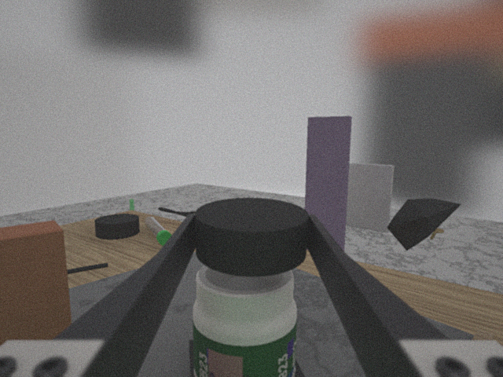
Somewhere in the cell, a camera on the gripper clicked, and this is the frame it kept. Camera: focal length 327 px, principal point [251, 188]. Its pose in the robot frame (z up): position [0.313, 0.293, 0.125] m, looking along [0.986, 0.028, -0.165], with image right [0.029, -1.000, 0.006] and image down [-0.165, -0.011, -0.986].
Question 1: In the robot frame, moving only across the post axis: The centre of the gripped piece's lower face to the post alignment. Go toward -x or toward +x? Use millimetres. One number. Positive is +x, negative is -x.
3.4

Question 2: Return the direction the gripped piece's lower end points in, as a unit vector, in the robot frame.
[0.06, 0.01, -1.00]

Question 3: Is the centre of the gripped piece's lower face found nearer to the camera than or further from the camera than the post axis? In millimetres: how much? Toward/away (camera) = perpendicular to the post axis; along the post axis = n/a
nearer, 3.5 mm

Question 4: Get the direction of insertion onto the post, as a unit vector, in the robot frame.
[0.00, 0.00, -1.00]

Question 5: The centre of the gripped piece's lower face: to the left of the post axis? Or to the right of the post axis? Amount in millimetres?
right, 2.9 mm

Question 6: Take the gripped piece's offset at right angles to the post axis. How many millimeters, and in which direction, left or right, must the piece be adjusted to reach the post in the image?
2.9 mm, left

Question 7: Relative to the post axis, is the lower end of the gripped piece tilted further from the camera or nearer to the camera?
further
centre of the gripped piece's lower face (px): [251, 250]
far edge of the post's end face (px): [245, 255]
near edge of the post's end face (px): [244, 294]
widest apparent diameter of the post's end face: 93 px
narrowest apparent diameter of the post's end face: 39 px
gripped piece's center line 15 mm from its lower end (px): [251, 220]
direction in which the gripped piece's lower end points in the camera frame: [-0.02, 0.97, 0.23]
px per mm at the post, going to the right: 2.0
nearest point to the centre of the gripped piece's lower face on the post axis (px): [245, 247]
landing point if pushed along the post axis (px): [250, 275]
